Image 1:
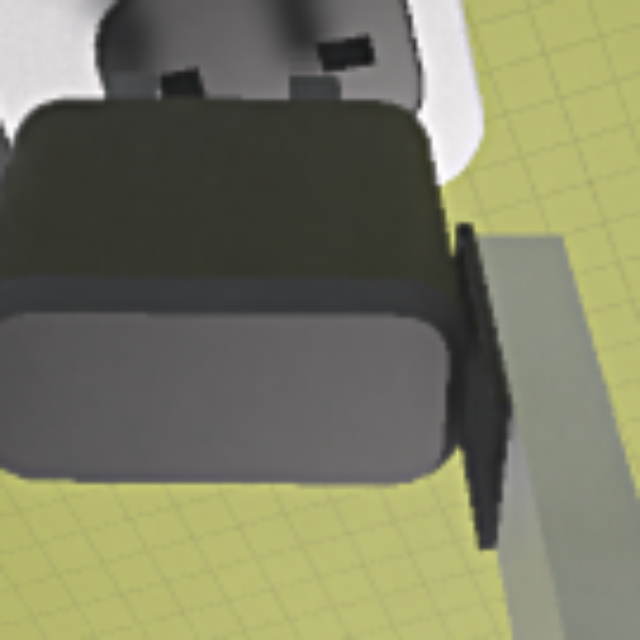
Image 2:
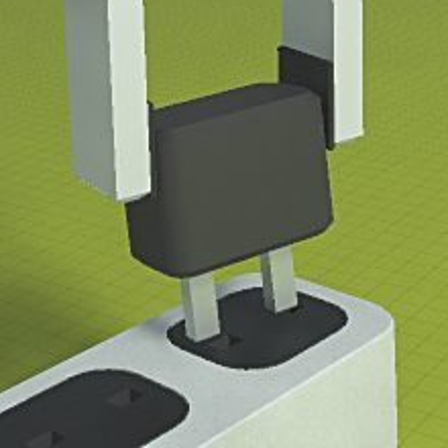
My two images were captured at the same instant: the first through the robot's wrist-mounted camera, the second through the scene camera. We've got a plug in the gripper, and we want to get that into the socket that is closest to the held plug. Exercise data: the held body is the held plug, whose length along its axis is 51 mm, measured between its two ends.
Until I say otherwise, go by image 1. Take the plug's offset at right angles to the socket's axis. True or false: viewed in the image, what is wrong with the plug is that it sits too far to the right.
False

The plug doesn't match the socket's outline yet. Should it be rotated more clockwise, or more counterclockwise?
It should be rotated more counterclockwise.

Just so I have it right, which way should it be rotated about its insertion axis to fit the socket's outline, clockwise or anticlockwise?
Anticlockwise

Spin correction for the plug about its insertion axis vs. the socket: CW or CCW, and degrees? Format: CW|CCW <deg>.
CCW 13

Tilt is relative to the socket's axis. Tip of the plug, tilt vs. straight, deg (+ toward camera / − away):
-5°

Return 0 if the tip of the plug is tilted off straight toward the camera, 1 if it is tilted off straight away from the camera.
1
